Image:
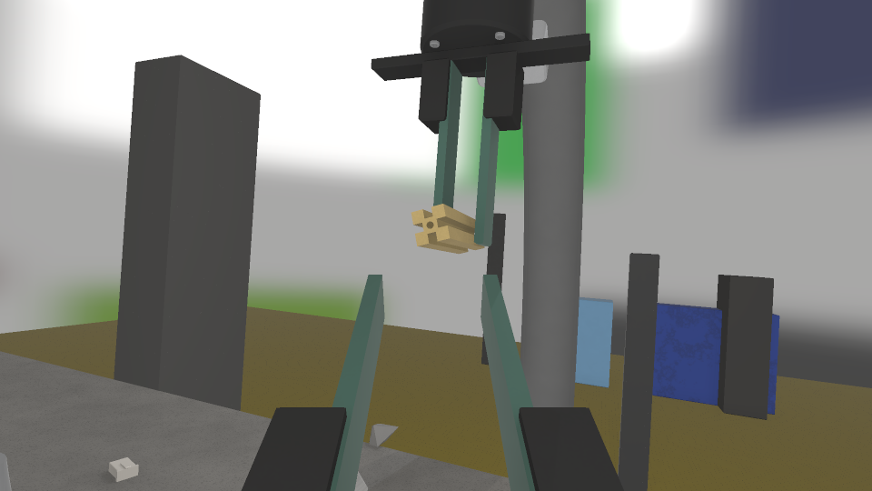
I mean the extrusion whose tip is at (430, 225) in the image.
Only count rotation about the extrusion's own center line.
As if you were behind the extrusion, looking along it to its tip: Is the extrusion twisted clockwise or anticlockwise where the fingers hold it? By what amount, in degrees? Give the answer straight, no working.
clockwise, 16°
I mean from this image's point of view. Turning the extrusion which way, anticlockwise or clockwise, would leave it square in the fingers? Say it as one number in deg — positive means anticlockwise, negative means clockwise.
-16
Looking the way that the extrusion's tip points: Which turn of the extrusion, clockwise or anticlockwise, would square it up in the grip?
anticlockwise
